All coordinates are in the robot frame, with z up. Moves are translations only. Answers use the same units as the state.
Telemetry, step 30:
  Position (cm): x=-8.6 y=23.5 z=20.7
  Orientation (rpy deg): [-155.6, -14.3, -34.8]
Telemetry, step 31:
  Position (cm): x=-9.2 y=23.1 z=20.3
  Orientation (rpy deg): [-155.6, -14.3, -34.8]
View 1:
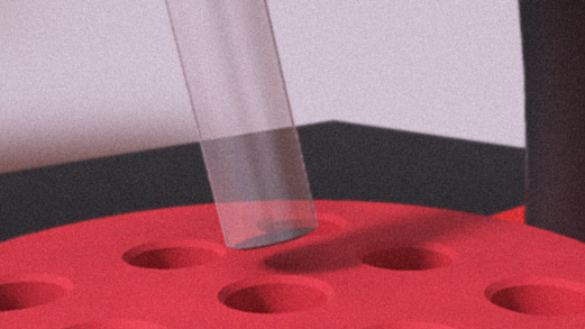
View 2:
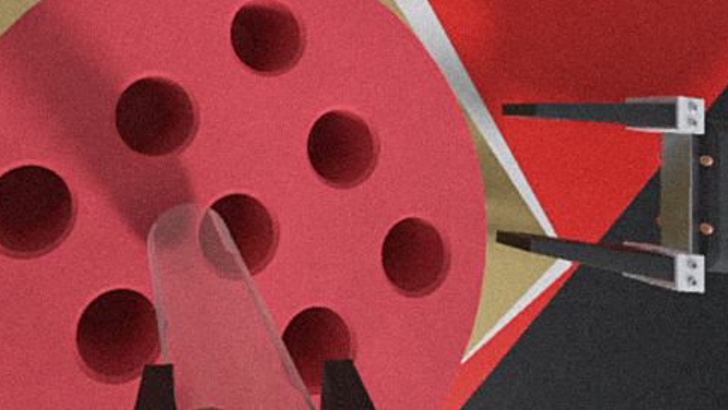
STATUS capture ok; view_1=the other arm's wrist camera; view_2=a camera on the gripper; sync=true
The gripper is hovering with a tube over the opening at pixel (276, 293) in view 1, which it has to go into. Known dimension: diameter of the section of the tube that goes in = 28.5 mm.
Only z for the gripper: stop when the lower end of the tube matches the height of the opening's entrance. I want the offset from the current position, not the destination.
x=0.0 y=0.0 z=-1.0

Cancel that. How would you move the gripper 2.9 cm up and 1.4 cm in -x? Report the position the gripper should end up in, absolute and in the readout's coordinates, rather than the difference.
x=-10.6 y=23.1 z=23.2

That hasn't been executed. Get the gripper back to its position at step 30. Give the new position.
x=-8.6 y=23.5 z=20.7
